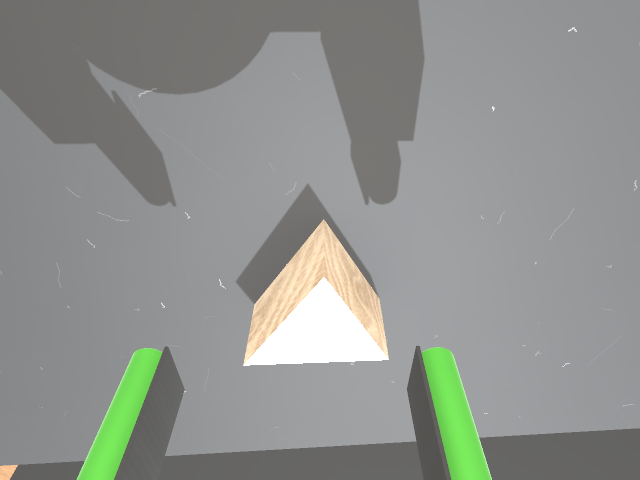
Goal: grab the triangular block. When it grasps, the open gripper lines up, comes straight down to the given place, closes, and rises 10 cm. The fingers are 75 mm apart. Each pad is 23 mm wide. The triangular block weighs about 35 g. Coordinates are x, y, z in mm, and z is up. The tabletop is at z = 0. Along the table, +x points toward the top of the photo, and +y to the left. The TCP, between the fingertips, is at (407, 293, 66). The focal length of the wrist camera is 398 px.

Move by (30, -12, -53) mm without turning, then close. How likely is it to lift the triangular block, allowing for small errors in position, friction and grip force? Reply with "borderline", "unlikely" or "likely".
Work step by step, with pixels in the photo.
Open fingertips: (232, 201) and (429, 199)
Their height above the table: 12 mm
Way in: clear.
Between the pads: nothing. They close 5 mm to the side of it.
Answer: unlikely

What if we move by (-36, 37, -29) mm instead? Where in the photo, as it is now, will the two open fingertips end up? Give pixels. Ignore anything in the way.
(129, 360) and (301, 360)

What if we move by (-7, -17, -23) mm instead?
(244, 327) and (443, 326)
